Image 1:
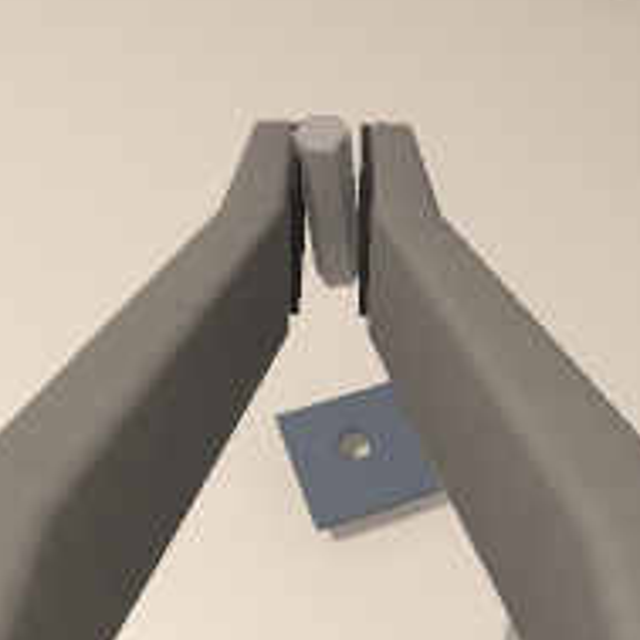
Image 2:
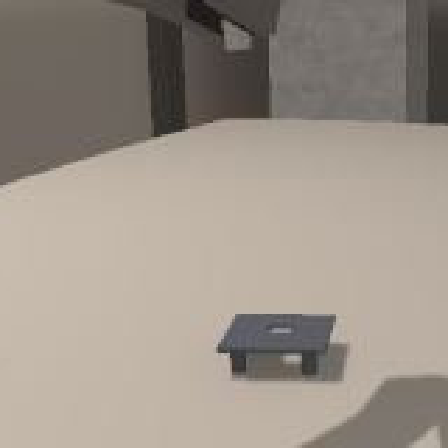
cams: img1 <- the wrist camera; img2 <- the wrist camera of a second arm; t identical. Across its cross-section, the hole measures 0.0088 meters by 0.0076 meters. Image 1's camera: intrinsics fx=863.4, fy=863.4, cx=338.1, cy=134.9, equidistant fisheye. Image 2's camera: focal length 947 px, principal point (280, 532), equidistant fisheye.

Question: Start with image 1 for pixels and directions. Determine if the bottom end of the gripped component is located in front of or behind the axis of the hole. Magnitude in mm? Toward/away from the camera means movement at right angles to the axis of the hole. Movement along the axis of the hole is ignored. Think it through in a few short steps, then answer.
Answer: Image 1: tip at (340, 271), hole at (354, 443)
Image 2: tip at (239, 49), hole at (281, 327)
Let g be the gap along the axis, d the offset away from image 1's camera, and s the offset to the right in image 1
s ≈ -4.6 mm
In image 1 it looks 28.3 mm out along the axis: 0.44 g + 0.9 d + 0.02 s = 28.3
In image 2 it looks 80.1 mm out along the axis: 0.95 g + 0.27 d - 0.16 s = 80.1
Solving: g = 86.6 mm, d = -10.8 mm
So: in front, 10.8 mm
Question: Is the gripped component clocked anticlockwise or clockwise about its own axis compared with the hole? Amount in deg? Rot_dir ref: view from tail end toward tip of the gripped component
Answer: Hard to tell from this view: somewhere between 36° clockwise and 7° clockwise. A closer look or another angle would help.
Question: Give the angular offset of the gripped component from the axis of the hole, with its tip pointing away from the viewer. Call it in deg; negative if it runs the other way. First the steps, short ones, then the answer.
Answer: Tip at (340, 271)
30 mm back along its center line: (322, 146)
If it were straight, that would be at (343, 141)
The difference has a component of 5.2 px toward the viewer
At about 4.93 px/mm, that's 5.2 / 4.93 = 1.1 mm
Its tail end leans asin(1.1 / 30) = 2° that way, so its tip points away from the viewer
So: 2
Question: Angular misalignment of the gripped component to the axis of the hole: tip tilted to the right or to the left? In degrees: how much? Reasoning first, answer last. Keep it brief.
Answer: Tip at (340, 271)
30 mm back along its center line: (322, 146)
If it were straight, that would be at (343, 141)
The difference has a component of 20.2 px to the left
At about 7.09 px/mm, that's 20.2 / 7.09 = 2.8 mm
Its tail end leans asin(2.8 / 30) = 5° that way, so its tip points to the right
So: right, 5°
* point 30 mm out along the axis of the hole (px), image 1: (358, 385)
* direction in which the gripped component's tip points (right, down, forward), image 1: [0.08, 0.70, 0.71]
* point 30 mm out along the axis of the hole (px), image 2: (278, 234)
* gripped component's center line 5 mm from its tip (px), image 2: (236, 32)
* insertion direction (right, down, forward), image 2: [0.03, 0.86, 0.51]
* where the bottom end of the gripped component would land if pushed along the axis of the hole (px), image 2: (250, 335)
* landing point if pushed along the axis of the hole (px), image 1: (334, 481)
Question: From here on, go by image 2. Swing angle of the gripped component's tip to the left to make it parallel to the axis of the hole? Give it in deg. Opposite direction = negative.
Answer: 6
